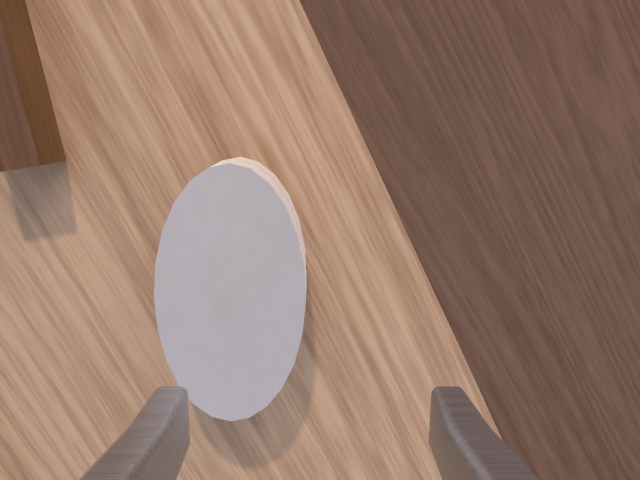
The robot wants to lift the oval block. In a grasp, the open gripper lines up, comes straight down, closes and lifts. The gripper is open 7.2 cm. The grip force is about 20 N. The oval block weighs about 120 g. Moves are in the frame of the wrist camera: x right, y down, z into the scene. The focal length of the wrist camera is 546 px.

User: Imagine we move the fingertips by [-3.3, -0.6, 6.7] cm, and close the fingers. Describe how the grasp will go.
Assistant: It's held firmly, and lifts cleanly.

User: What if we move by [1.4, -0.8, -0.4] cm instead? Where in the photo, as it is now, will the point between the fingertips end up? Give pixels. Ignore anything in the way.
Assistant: [356, 396]

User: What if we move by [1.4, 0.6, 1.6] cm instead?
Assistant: [353, 419]
